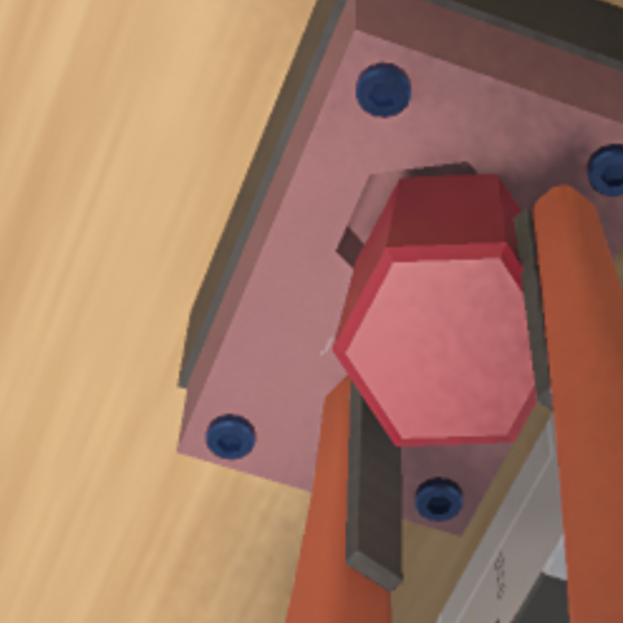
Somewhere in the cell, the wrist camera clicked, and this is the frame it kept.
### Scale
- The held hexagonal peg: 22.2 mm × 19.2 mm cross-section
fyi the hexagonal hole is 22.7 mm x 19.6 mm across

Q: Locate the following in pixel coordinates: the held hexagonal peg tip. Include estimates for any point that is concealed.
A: (452, 255)
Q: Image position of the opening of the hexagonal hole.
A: (430, 238)
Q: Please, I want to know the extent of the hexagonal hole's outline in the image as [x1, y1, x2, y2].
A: [339, 162, 521, 310]
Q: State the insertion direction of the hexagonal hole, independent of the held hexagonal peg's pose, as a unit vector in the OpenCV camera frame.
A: [0.00, -0.49, 0.87]
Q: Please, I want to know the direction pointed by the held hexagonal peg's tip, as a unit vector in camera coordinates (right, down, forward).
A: [0.04, -0.16, 0.99]
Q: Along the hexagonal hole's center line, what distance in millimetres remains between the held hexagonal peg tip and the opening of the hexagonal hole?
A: 4.5 mm
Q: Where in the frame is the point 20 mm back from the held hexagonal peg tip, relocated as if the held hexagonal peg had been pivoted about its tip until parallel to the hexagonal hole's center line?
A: (458, 361)
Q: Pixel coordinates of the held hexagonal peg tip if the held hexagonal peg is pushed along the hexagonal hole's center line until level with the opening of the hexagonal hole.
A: (450, 234)
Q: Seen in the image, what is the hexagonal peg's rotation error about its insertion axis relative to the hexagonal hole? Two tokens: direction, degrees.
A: clockwise 5
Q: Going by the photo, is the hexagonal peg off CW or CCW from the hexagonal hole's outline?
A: It's off 5° CW.
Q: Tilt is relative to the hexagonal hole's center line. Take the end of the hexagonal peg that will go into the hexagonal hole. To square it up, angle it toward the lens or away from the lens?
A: Toward the lens
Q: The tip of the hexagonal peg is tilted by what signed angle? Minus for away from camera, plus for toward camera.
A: -20°
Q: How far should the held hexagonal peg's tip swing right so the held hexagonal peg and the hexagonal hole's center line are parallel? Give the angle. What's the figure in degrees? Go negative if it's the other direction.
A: -1
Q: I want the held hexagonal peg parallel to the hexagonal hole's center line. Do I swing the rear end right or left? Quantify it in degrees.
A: 1° right
